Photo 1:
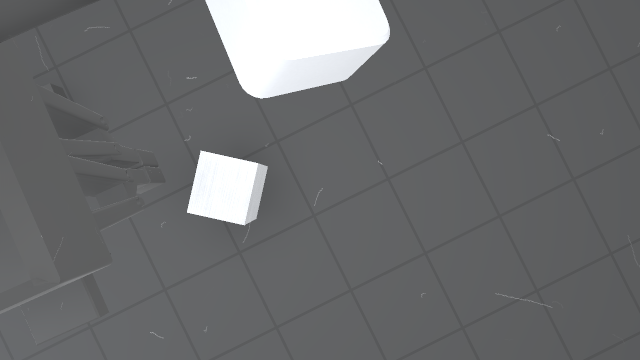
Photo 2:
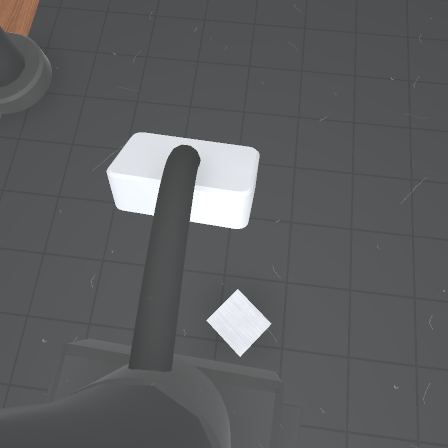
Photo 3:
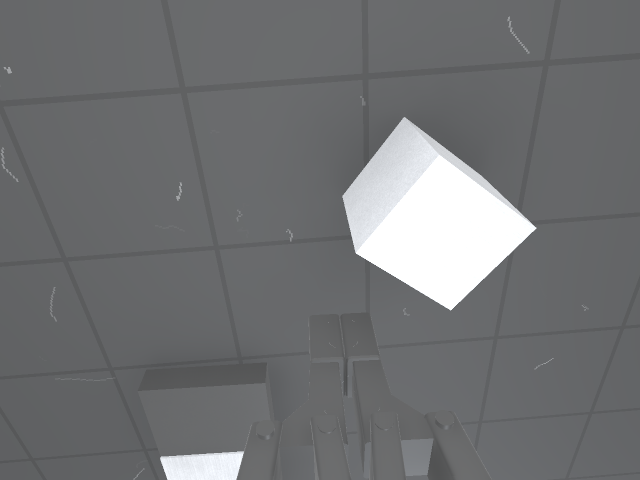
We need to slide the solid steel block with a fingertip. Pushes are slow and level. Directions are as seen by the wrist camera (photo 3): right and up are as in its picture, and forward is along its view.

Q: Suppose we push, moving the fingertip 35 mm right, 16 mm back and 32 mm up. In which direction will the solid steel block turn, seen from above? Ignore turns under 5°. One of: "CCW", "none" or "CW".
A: CCW

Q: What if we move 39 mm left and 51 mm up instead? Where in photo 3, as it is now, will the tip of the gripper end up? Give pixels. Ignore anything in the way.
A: (228, 187)

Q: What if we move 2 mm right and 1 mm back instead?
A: (346, 334)
